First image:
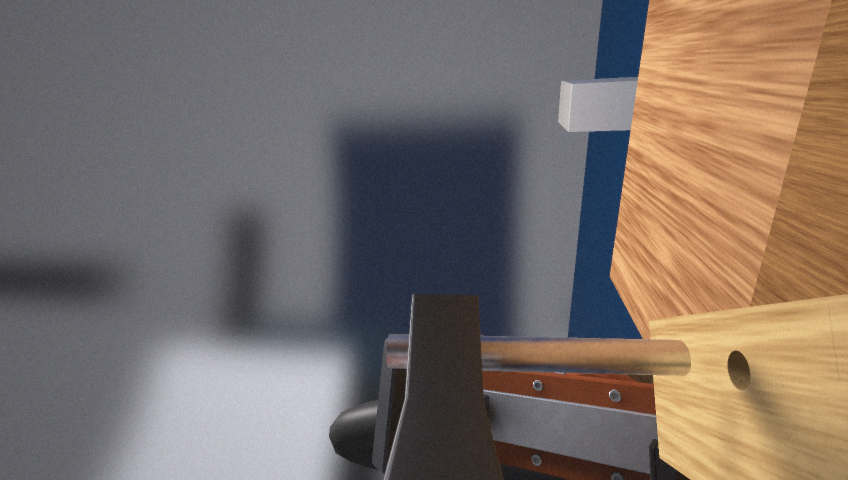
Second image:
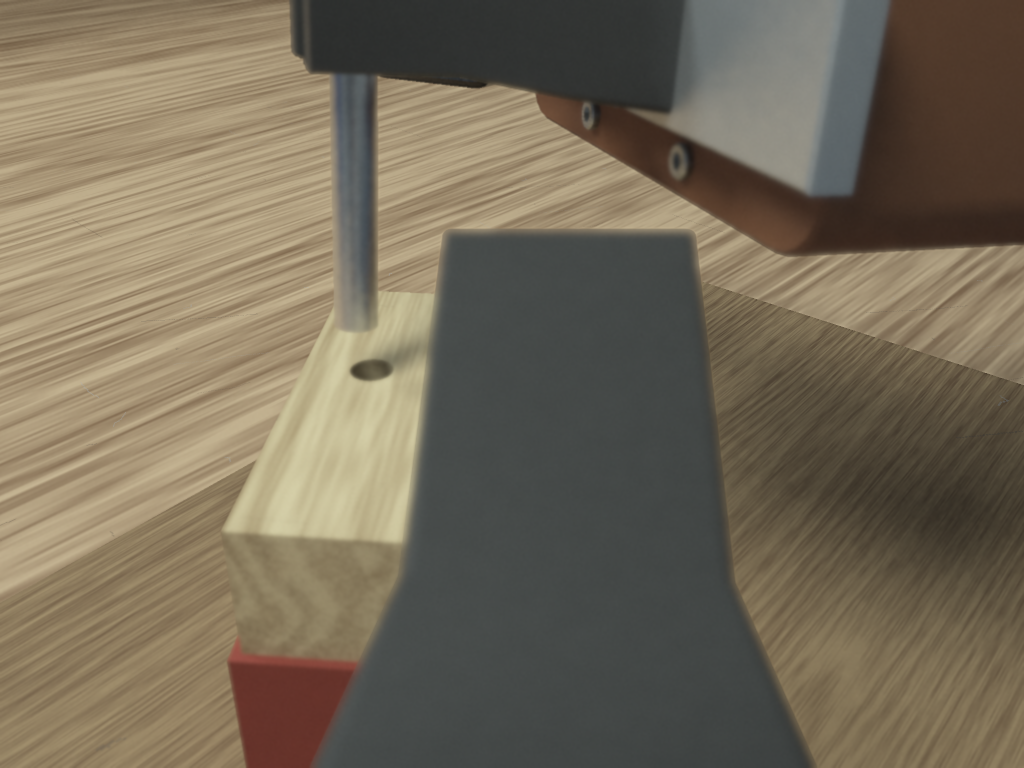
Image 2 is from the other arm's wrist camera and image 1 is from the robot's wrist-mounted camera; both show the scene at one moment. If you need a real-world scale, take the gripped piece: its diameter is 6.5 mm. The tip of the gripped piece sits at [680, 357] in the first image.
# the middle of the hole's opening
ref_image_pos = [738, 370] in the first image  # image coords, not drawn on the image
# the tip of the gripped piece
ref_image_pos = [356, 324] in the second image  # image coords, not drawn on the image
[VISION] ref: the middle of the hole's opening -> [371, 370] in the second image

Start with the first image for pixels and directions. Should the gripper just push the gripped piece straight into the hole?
Not yet. Swing the gripped piece's tail end 6.3° to the far side, pivoting on its tip. Shift the gripped piece 2 mm toward the bottom of the picture and 1 mm to the near side. Then slide it straight in.
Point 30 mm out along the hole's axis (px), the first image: [564, 359]
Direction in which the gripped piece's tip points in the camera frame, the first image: [1.00, 0.01, -0.05]
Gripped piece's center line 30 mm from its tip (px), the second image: [354, 124]
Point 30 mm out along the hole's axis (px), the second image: [360, 187]
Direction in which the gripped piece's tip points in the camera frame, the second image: [-0.05, 0.91, 0.42]
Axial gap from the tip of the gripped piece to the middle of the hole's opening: 9 mm
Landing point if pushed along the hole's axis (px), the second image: [359, 374]
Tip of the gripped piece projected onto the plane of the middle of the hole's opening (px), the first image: [732, 360]
